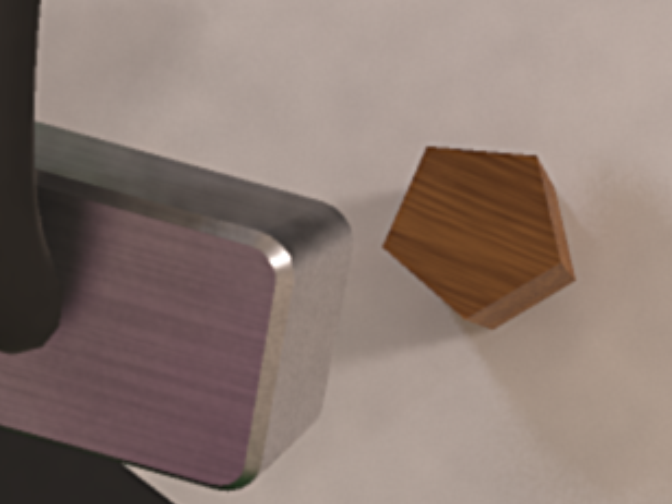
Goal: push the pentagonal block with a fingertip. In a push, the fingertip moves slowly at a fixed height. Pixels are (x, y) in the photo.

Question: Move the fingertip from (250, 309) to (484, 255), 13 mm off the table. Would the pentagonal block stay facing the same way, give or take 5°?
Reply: Yes
